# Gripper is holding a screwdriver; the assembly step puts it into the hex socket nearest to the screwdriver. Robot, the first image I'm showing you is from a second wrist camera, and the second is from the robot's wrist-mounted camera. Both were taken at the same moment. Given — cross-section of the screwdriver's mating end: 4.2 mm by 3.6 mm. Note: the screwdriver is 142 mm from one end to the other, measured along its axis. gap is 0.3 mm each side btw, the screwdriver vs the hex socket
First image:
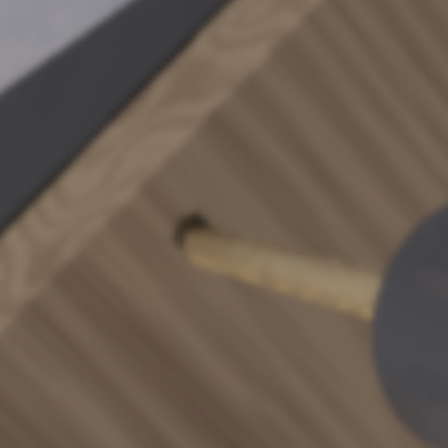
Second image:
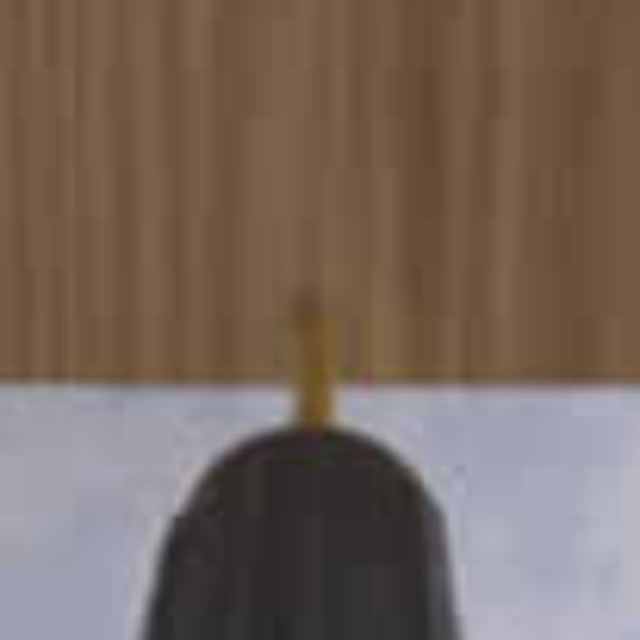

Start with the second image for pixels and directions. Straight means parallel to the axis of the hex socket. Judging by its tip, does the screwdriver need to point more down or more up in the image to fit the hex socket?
down
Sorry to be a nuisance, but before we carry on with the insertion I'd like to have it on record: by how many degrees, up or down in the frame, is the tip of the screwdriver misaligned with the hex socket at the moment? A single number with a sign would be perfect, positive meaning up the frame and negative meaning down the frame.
+7.5°
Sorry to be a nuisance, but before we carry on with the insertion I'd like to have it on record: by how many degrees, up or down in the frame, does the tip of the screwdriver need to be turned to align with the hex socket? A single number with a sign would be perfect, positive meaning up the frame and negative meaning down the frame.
-7.5°
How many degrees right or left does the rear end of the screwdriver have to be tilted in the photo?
1.9° left.
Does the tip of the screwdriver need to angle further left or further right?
Further right
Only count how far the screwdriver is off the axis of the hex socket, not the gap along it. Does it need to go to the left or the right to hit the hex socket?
left
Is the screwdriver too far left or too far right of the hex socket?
right
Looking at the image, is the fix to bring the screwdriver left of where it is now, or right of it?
The fix is to bring it left.
